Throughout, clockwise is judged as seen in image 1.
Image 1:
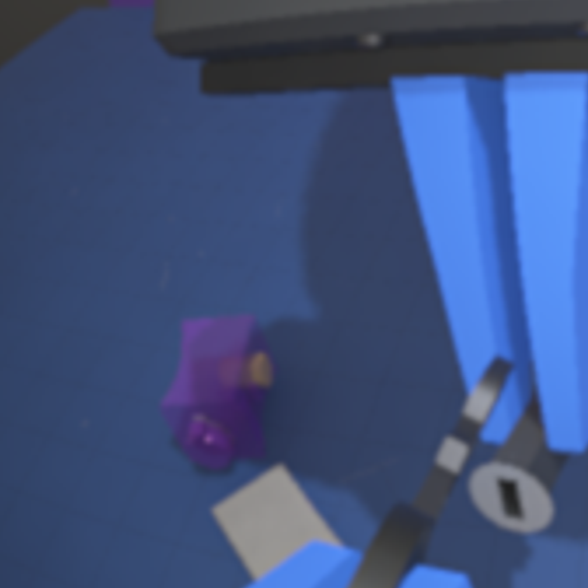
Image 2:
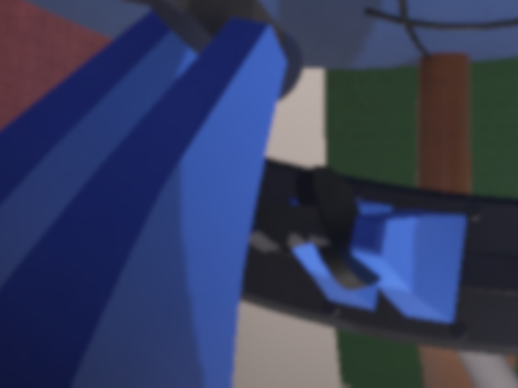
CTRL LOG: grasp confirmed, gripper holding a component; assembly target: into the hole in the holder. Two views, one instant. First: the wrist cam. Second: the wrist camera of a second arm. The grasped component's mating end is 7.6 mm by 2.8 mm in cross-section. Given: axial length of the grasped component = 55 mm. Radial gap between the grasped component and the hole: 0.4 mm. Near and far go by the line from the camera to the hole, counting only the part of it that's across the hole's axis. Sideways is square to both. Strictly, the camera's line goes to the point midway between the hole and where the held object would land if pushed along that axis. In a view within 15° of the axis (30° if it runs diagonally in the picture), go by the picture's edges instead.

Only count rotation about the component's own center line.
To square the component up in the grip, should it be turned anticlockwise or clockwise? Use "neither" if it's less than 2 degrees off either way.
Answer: anticlockwise
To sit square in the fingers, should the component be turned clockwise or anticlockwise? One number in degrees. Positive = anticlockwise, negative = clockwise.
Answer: +30
